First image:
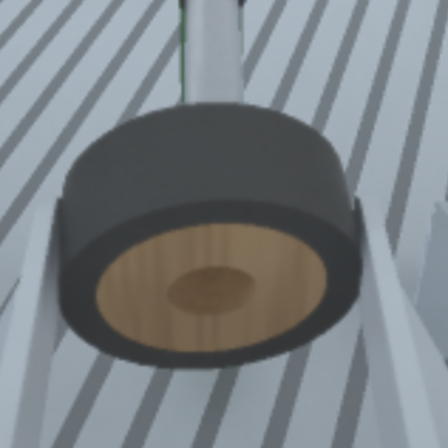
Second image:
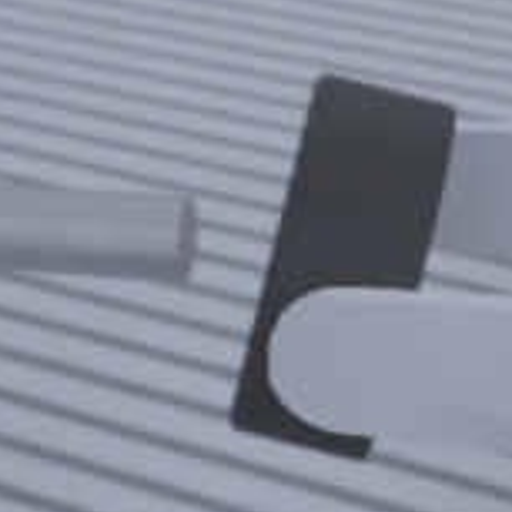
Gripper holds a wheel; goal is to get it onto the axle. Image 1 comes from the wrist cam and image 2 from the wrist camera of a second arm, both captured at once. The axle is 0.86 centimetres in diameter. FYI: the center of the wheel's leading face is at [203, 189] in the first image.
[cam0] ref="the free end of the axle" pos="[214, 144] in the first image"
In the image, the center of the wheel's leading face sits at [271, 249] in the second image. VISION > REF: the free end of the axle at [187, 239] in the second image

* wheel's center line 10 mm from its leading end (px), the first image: [209, 264]
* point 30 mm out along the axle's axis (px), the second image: [496, 261]
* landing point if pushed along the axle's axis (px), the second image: [184, 243]
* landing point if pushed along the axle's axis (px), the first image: [203, 142]
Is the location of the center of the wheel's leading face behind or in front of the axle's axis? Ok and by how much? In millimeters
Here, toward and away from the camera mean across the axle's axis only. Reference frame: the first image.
0 mm
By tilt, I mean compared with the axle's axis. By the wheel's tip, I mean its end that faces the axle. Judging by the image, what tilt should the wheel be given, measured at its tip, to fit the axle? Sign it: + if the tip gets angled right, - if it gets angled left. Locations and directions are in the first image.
4°
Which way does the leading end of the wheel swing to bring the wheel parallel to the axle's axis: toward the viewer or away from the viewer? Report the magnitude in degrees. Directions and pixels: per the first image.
away, 14°
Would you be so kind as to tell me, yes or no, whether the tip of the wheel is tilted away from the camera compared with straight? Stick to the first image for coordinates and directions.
No
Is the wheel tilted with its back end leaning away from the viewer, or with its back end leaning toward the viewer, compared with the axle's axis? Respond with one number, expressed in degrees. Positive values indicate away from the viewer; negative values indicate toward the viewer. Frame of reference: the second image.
10
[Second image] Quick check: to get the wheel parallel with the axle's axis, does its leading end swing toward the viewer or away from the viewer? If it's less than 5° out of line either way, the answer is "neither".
away
